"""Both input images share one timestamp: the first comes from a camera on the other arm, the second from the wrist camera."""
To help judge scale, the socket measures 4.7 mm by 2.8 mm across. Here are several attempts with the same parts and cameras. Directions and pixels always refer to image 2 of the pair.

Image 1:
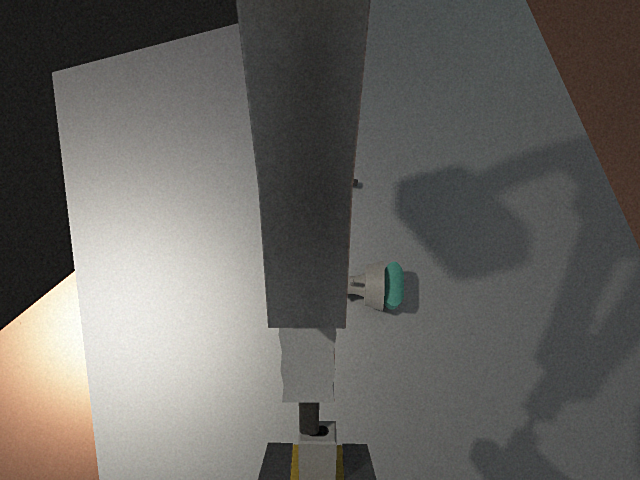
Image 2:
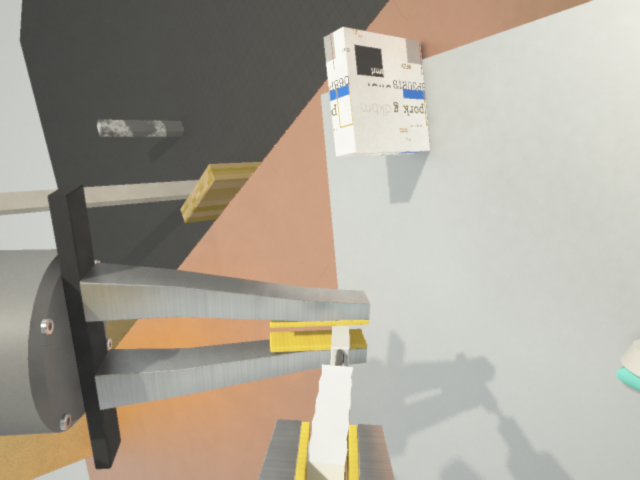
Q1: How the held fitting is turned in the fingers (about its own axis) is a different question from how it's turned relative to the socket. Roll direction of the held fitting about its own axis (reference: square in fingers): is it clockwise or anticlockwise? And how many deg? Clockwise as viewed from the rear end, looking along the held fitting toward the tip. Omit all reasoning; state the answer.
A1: 0°
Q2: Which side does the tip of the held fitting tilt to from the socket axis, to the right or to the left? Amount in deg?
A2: Right, 3°
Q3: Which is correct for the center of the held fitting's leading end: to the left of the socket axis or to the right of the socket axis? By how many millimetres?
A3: 0.0 mm
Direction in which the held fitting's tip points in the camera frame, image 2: [0.12, -0.33, 0.93]

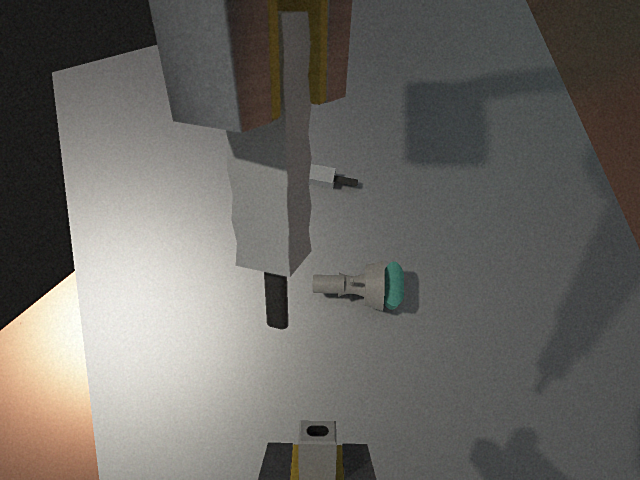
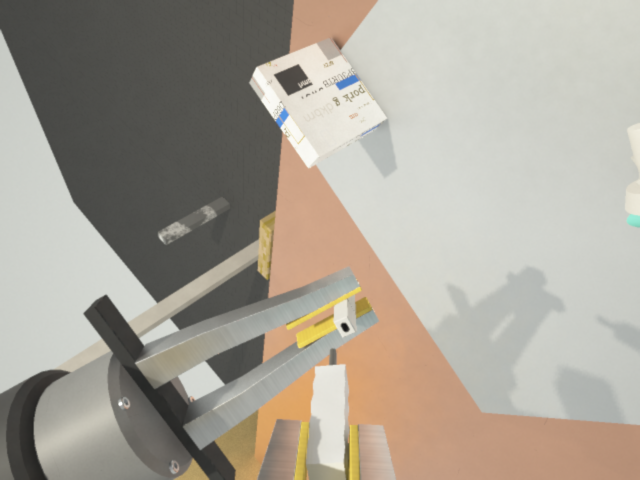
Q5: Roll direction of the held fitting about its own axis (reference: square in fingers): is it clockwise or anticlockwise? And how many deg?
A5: Anticlockwise, 9°
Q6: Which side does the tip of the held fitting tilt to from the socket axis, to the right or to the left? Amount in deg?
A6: 0°
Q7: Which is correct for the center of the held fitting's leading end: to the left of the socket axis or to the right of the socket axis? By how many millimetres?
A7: Left, 4.0 mm
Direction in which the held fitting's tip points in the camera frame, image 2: [0.07, -0.34, 0.94]

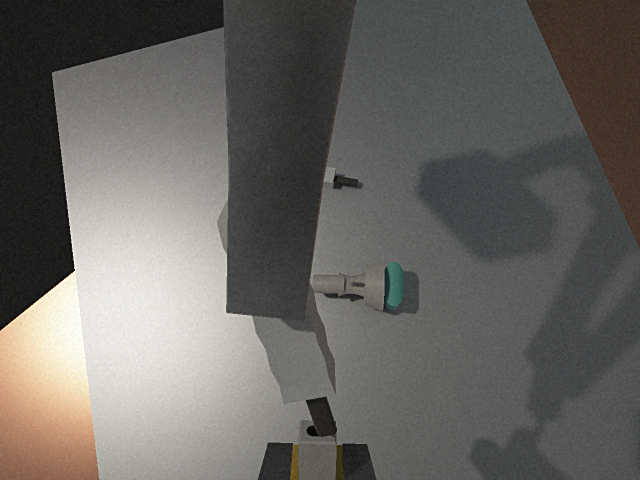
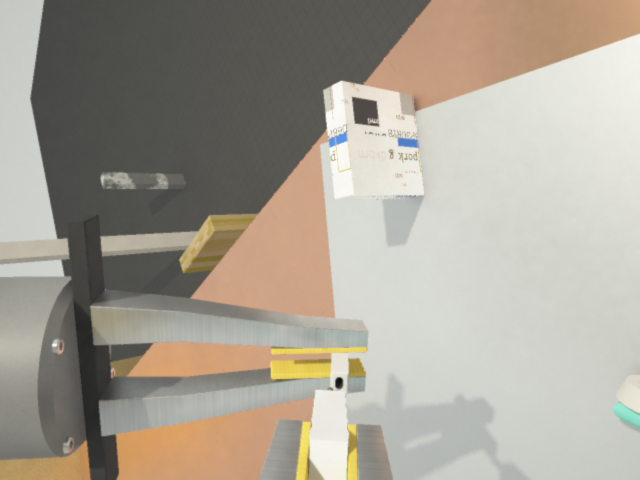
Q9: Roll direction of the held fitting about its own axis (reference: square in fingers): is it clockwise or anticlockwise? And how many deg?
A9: 0°
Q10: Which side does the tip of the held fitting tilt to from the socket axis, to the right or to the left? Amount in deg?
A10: Left, 1°
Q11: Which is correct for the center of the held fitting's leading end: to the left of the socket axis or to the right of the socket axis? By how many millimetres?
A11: Left, 2.9 mm
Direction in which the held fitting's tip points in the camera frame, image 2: [0.05, 0.02, 1.00]
